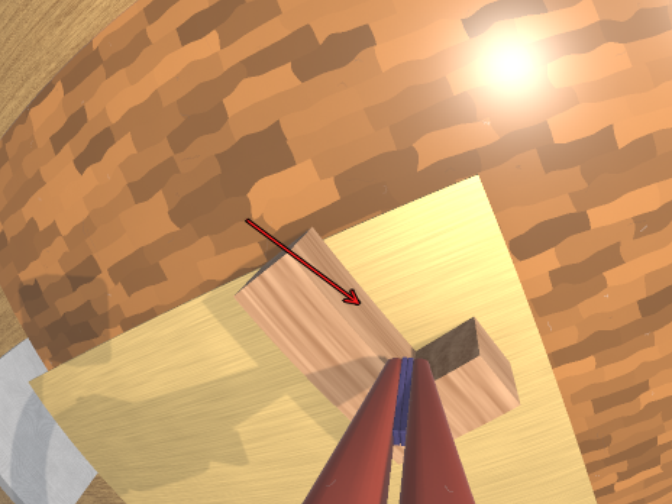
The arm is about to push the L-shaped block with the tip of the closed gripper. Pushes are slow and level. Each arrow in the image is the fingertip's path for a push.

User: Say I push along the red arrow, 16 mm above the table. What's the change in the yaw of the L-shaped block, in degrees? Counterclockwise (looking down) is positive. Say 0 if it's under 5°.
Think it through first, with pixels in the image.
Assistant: The push goes from (247, 220) to (357, 302).
In the image, it goes mostly right.
The center of mass is at (381, 360).
The push's line passes above the center of mass.
Pushing right, above the center of mass, turns it clockwise.
Answer: -14
